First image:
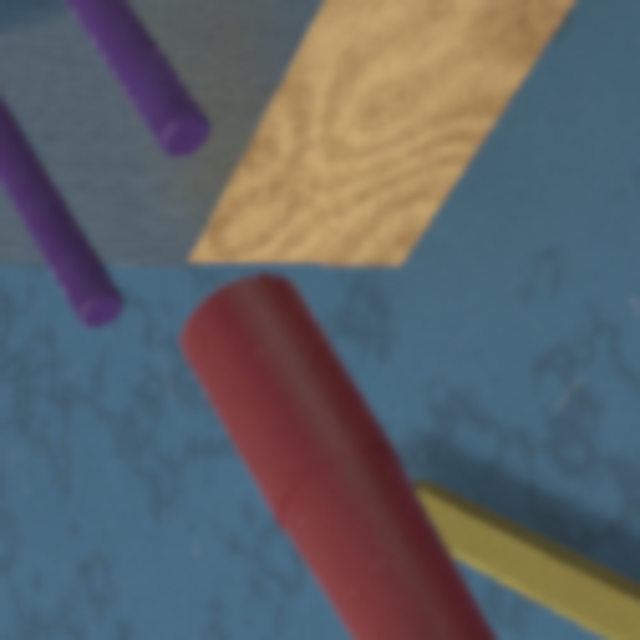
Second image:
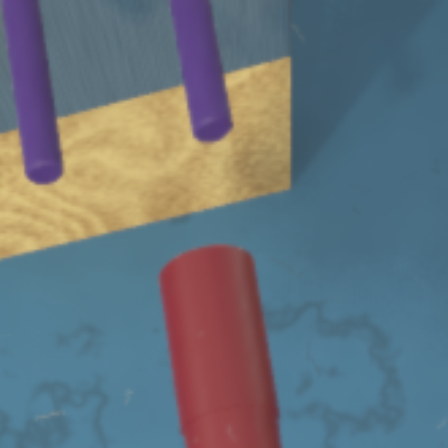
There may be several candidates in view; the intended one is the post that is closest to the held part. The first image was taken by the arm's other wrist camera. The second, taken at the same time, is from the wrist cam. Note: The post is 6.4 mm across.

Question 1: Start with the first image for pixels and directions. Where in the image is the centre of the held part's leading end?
[239, 319]
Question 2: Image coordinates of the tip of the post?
[187, 138]
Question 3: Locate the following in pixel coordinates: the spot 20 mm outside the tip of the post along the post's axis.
[269, 260]
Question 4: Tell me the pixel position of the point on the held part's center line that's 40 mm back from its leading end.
[414, 617]
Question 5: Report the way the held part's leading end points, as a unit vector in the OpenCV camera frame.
[-0.44, -0.81, 0.39]
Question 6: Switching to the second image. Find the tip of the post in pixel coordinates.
[213, 132]
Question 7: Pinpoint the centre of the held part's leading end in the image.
[206, 270]
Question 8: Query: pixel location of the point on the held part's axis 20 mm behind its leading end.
[225, 396]
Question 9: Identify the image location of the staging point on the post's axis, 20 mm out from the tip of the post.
[234, 250]
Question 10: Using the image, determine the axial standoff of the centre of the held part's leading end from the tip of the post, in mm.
24 mm
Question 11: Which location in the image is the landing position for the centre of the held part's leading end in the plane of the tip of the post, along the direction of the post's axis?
[180, 124]
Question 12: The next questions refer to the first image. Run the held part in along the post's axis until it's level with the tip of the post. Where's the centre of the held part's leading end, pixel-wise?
[143, 169]
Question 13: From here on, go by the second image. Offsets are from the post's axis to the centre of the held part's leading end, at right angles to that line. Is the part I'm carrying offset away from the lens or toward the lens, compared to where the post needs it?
It's offset toward the lens.
